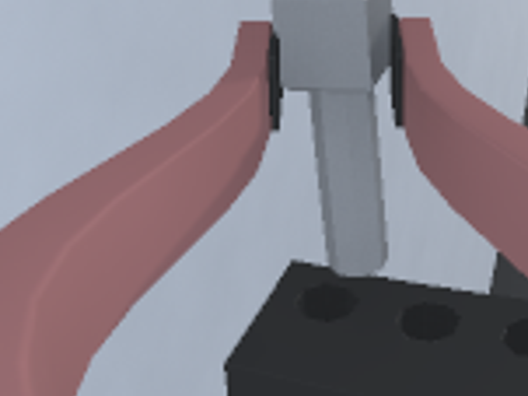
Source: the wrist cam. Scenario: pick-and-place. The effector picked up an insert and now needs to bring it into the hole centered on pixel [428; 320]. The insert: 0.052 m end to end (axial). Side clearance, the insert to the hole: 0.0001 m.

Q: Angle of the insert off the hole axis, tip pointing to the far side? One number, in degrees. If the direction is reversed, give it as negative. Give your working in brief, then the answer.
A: Tip at (358, 261)
30 mm back along its center line: (343, 108)
If it were straight, that would be at (356, 114)
The difference has a component of 6.3 px to the far side
At about 2.9 px/mm, that's 6.3 / 2.9 = 2.2 mm
Its rear end leans asin(2.2 / 30) = 4° that way, so its tip points to the near side
Answer: -4
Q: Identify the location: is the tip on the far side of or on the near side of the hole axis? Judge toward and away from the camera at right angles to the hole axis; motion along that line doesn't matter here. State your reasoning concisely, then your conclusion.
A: Tip at (358, 261), hole at (428, 320)
Gap along the axis ≈ 8.0 mm
Pushed straight in, it lands at (358, 295)
Its miss has a component of 24.8 px to the far side
Scale that way ≈ 3.52 px/mm
Offset = 24.8 / 3.52 = 7.0 mm
Answer: far side
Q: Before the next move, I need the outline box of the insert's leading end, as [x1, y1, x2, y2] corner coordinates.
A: [328, 245, 387, 277]
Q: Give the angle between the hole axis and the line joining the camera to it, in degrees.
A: 49 degrees
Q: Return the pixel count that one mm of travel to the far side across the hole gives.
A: 3.6
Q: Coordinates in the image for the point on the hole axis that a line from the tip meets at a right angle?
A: (429, 285)
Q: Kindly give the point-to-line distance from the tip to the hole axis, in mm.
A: 14.3 mm
